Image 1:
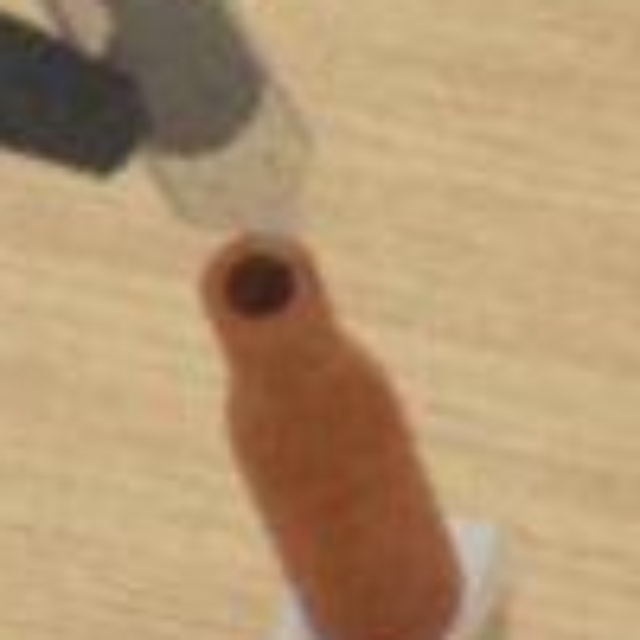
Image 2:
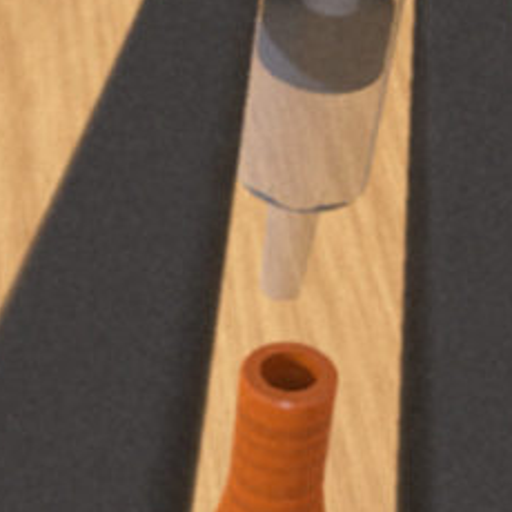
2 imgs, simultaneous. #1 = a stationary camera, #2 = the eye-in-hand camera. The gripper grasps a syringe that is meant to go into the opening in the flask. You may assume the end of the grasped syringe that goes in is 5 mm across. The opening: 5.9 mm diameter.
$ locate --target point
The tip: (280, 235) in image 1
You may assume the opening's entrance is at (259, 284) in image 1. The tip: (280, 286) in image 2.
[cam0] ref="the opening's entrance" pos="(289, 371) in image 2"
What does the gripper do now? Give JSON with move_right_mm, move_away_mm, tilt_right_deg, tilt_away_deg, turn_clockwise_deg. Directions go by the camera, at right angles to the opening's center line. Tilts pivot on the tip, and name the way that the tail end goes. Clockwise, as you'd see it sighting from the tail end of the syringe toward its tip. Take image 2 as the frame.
{"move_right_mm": 1.9, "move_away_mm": -2.5, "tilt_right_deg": -2, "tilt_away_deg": 4, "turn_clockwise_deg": 0}
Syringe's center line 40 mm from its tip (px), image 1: (152, 25)
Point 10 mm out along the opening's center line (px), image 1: (239, 234)
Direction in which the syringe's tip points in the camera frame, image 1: [0.31, 0.43, 0.85]
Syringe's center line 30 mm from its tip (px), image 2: (324, 36)
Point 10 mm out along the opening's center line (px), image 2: (299, 292)
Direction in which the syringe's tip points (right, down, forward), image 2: [-0.19, 0.79, 0.59]
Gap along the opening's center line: 8 mm
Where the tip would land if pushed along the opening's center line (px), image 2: (273, 353)
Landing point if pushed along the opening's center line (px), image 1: (296, 278)
